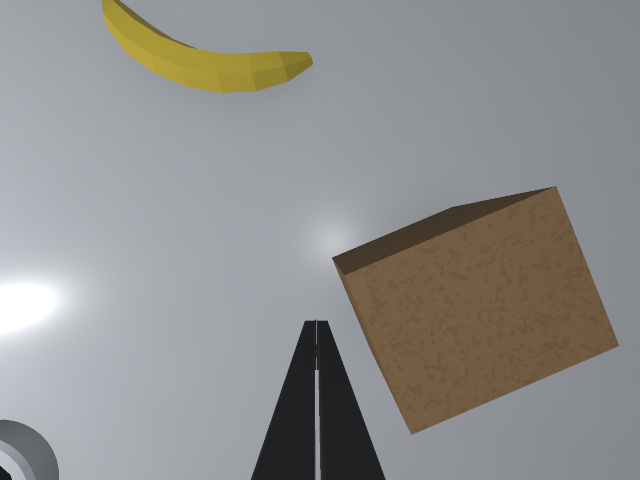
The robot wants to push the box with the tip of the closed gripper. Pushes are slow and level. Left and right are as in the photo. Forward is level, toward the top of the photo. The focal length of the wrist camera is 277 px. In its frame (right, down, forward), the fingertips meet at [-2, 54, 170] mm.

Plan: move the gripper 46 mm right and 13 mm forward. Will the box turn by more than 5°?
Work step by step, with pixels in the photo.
The push goes from [316, 327] to [390, 306].
In the photo, it goes mostly right.
The center of mass is at [437, 290]. Projected to the push's height, it's at [441, 291].
The push's line passes through the center of mass.
Pushing right, through the center of mass, slides it with almost no turn.
Answer: No.

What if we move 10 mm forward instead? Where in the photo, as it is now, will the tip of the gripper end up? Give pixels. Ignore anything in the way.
[316, 311]

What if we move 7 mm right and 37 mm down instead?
[325, 311]

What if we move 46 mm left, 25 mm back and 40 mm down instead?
[255, 343]
